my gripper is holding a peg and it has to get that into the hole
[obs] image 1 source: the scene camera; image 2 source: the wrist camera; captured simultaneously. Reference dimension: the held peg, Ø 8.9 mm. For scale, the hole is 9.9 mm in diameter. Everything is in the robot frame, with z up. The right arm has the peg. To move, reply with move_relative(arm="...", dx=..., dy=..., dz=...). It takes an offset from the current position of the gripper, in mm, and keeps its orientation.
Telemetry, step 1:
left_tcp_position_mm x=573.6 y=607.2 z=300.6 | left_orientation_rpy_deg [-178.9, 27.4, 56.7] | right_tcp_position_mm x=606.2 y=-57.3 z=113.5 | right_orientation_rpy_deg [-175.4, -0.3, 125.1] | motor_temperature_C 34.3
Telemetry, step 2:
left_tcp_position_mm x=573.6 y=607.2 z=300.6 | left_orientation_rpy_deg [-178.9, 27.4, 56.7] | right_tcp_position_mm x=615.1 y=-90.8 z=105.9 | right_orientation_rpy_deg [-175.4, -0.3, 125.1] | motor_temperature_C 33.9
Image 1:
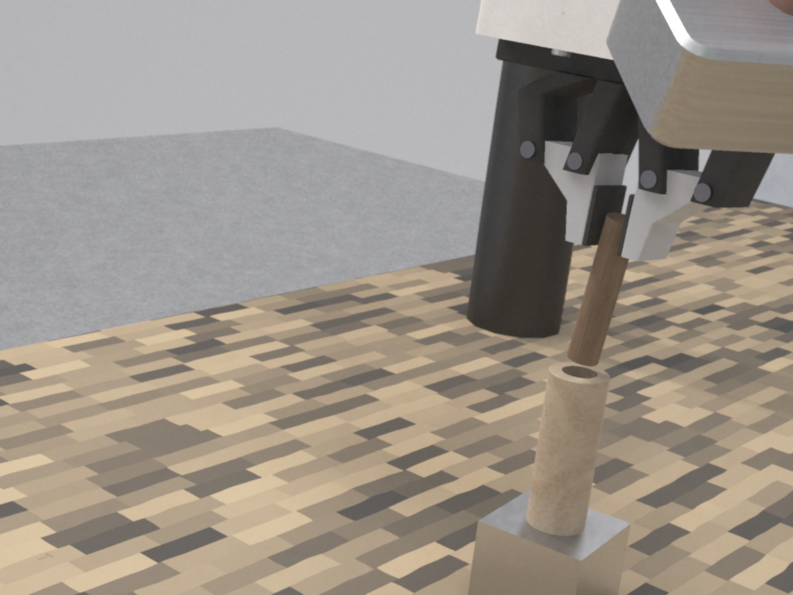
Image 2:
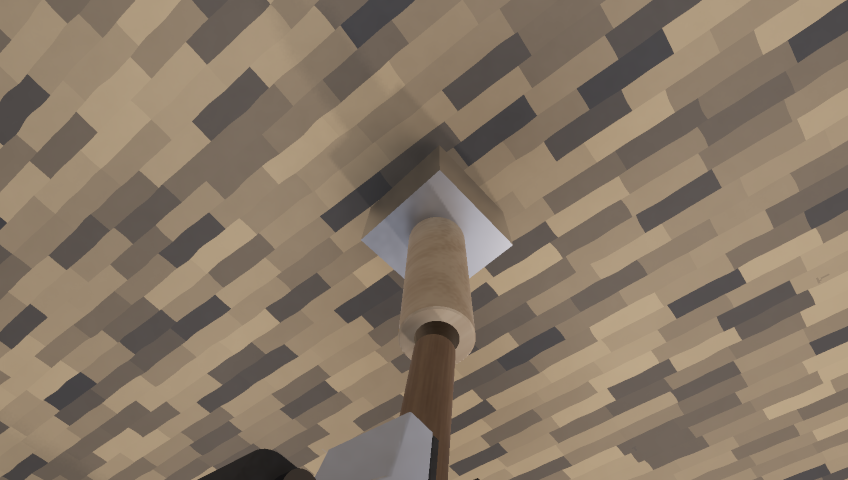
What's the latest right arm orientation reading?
[-175.4, -0.3, 125.1]
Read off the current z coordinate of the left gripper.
300.6 mm
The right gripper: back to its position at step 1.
move_relative(arm="right", dx=-8.9, dy=33.5, dz=7.6)
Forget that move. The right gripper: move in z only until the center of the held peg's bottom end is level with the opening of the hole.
move_relative(arm="right", dx=0.0, dy=0.0, dz=-3.7)
